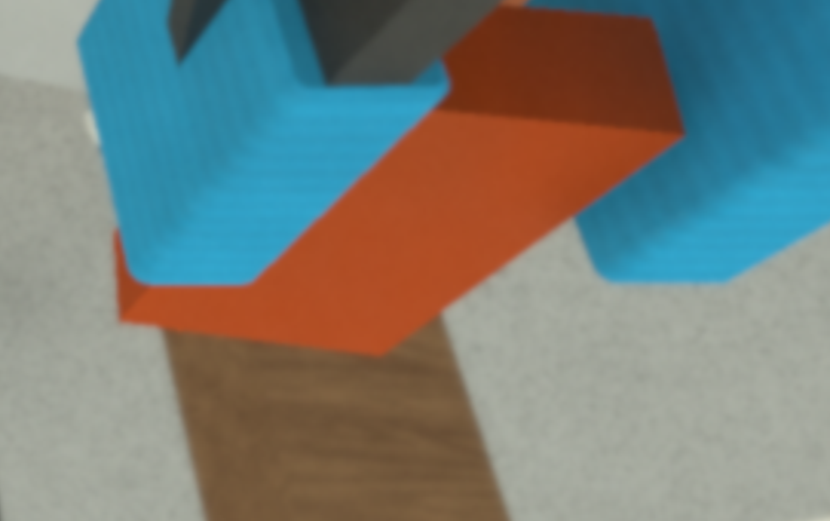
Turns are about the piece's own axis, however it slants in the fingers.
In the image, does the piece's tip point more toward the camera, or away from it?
Away

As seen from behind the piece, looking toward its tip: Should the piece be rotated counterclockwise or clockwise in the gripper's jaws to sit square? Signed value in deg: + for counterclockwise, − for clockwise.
8
